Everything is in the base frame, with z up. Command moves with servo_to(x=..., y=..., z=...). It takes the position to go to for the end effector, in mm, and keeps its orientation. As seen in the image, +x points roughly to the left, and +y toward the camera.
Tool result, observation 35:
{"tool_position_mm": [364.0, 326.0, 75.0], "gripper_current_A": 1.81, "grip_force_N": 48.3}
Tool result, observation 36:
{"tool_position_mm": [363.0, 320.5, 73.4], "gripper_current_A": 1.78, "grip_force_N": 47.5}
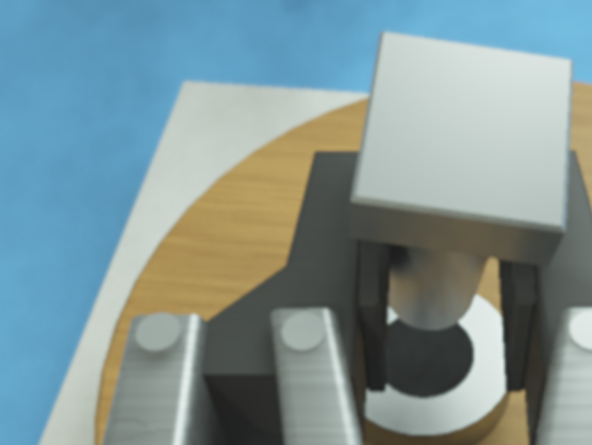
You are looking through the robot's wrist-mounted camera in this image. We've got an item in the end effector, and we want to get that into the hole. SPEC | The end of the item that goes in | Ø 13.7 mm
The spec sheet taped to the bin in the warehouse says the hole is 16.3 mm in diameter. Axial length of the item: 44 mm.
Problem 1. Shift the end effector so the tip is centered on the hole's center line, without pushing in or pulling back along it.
servo_to(x=363.8, y=321.9, z=73.4)
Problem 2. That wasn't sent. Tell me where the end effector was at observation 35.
[364.0, 326.0, 75.0]
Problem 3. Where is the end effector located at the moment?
[363.0, 320.5, 73.4]
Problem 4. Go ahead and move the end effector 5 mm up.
servo_to(x=363.0, y=320.5, z=78.4)
